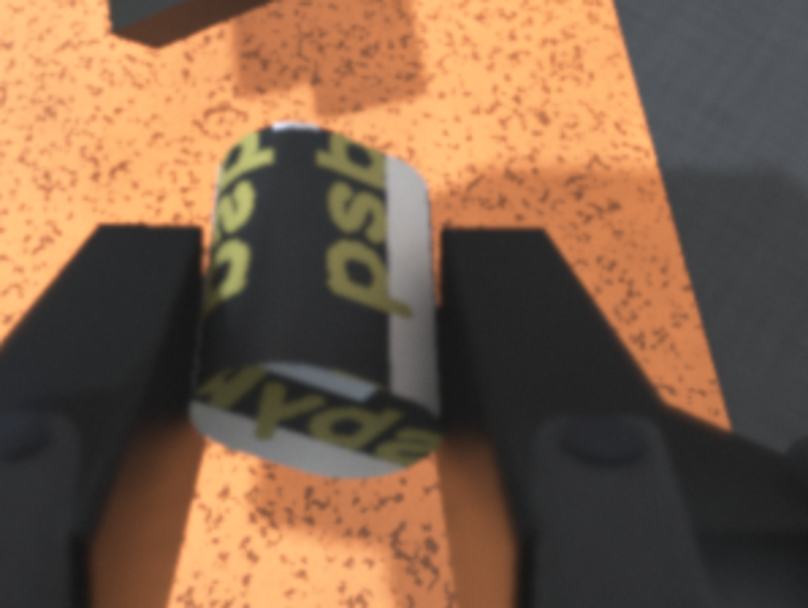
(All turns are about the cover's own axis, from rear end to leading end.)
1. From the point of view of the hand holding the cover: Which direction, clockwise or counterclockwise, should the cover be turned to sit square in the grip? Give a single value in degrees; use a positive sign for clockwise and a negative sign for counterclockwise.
-32
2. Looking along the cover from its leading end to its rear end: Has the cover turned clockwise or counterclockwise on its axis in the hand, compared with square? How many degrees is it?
32 degrees counterclockwise
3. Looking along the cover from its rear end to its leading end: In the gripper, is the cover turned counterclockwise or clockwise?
Clockwise
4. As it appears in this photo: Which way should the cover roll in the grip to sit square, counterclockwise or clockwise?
Counterclockwise
